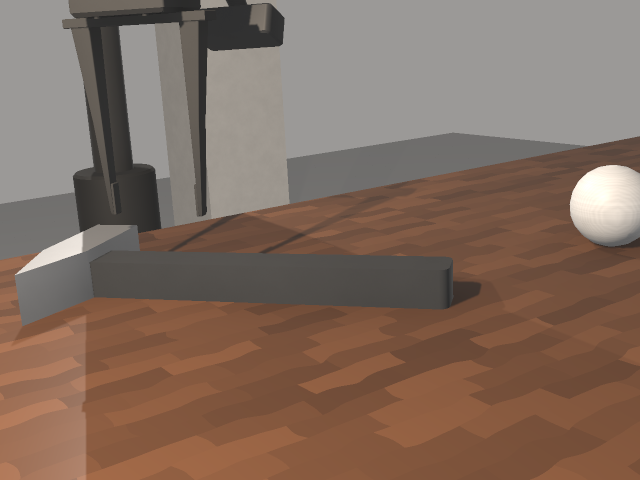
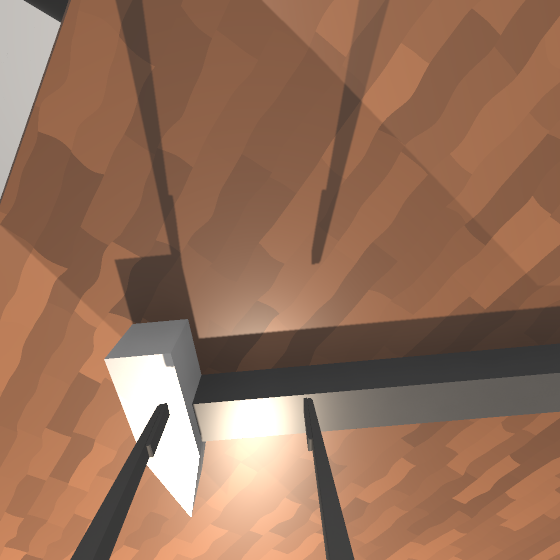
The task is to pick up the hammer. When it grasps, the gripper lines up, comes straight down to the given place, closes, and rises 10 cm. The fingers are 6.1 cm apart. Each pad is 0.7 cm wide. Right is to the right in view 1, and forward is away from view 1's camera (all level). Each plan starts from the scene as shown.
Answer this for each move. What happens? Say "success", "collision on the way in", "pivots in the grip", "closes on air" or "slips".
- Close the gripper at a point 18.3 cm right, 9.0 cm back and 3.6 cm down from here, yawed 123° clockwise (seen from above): slips
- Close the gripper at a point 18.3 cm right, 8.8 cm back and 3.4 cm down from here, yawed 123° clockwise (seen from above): slips
